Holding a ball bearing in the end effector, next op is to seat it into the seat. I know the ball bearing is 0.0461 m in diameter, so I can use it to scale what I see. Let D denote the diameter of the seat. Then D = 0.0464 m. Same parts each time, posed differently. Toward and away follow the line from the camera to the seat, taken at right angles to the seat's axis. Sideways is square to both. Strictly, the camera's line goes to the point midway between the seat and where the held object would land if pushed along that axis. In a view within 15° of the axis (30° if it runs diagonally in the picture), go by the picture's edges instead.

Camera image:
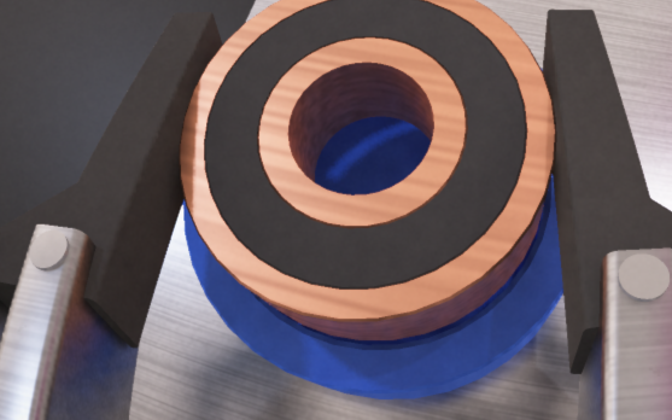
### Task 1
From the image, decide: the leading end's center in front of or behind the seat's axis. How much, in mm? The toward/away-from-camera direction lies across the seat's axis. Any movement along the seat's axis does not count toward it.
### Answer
behind, 0.1 mm
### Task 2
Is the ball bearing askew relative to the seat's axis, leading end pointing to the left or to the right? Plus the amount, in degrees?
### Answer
0.0°
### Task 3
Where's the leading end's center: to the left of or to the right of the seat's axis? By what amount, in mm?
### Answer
left, 0.1 mm
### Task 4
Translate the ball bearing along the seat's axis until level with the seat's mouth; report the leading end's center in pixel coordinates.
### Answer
(378, 178)
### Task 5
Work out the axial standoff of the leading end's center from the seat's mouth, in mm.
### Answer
1.8 mm

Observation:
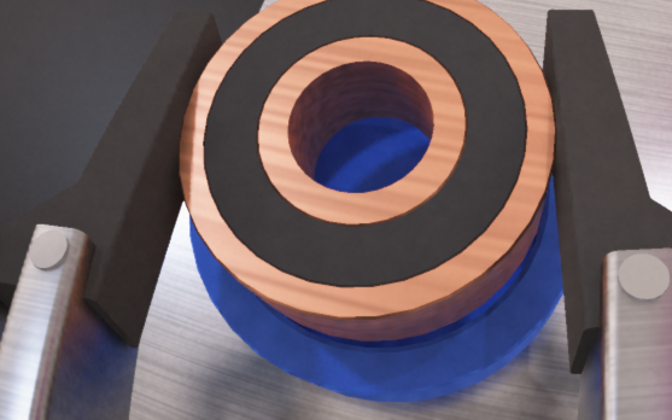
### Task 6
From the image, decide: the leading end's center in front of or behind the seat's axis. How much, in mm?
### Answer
0.0 mm
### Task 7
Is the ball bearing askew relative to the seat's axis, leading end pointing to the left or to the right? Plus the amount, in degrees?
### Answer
0.0°
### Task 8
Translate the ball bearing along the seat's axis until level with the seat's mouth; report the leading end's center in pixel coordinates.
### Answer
(381, 185)
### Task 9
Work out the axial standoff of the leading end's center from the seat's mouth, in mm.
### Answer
4.5 mm

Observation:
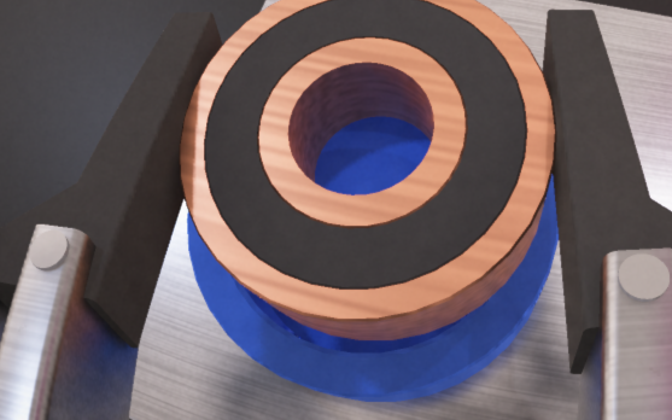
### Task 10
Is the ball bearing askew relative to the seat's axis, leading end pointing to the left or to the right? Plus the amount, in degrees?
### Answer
0.0°
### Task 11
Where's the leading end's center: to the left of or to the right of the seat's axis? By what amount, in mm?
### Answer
right, 3.1 mm
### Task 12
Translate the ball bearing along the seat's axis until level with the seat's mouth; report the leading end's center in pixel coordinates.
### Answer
(387, 200)
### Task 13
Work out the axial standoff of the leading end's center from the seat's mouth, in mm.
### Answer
11.1 mm
